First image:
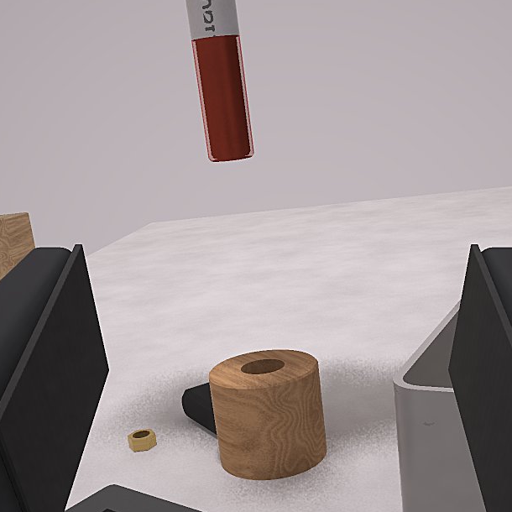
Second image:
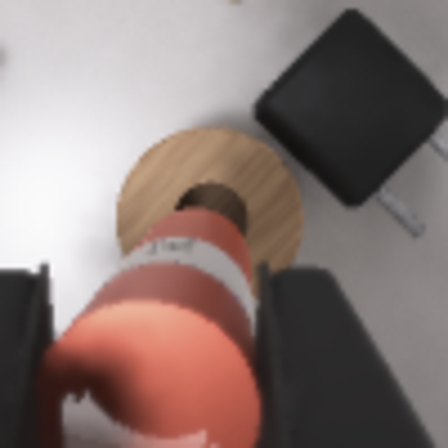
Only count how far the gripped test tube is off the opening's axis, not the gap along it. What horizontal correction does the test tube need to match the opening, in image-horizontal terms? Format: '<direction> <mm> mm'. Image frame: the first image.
right 1.6 mm

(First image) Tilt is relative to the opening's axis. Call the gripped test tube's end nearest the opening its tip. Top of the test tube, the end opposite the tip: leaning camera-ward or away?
Camera-ward

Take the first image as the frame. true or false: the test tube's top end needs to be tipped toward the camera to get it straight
false

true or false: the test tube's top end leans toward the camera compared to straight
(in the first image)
true

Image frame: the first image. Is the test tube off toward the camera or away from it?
toward

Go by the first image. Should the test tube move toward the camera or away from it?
away
